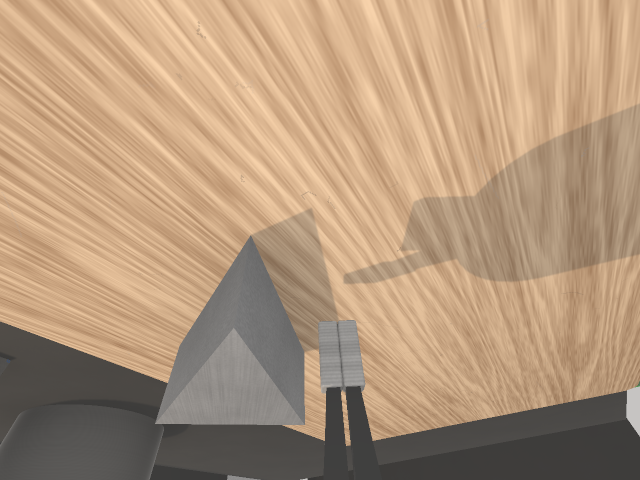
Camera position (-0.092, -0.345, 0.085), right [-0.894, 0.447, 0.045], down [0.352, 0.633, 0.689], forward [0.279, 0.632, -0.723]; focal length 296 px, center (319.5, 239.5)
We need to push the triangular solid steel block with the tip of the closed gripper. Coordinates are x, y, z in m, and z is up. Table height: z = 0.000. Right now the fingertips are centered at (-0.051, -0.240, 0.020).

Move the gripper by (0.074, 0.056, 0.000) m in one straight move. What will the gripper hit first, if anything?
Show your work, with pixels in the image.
Path of the gripper's tip: (336, 324) to (264, 399)
Height above the table: 0.020 m to 0.020 m
After 0.031 m, a finger hits the triangular solid steel block at (289, 403).
Answer: The triangular solid steel block
